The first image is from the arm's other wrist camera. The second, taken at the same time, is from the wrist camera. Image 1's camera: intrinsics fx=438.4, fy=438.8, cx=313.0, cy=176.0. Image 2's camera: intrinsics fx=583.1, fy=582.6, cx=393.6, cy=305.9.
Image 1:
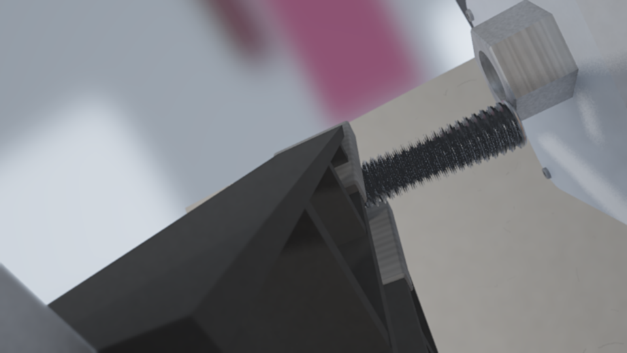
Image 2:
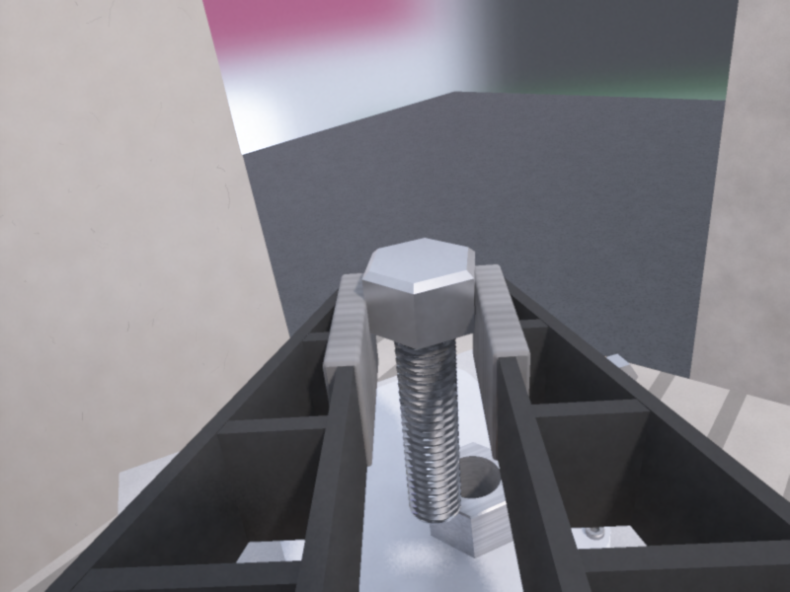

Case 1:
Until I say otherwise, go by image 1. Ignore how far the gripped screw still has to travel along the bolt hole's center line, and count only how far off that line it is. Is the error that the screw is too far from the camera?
No
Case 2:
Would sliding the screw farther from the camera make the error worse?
No
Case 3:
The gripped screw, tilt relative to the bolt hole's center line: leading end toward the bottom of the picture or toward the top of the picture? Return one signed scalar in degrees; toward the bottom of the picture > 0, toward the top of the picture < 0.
3
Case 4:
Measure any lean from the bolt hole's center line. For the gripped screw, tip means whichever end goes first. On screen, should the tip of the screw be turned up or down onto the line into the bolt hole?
up
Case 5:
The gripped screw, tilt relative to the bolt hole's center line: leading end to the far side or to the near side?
far side
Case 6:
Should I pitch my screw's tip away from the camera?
No.
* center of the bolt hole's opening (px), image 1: (492, 77)
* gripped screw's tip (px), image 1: (515, 122)
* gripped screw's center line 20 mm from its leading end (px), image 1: (430, 158)
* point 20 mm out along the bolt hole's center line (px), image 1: (412, 117)
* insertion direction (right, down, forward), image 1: [0.87, -0.43, -0.25]
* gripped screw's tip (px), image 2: (435, 504)
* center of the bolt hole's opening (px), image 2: (471, 476)
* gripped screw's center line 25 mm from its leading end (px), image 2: (429, 416)
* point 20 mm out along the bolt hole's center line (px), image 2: (465, 409)
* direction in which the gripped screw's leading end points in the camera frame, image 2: [0.08, 0.87, 0.48]
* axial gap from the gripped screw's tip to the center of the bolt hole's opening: 0.5 mm
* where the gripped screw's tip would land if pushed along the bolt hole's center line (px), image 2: (435, 506)
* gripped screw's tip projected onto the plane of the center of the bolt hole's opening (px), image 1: (517, 121)
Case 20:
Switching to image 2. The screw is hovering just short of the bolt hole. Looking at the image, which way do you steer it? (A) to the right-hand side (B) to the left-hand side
A
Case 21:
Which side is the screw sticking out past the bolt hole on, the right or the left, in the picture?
left
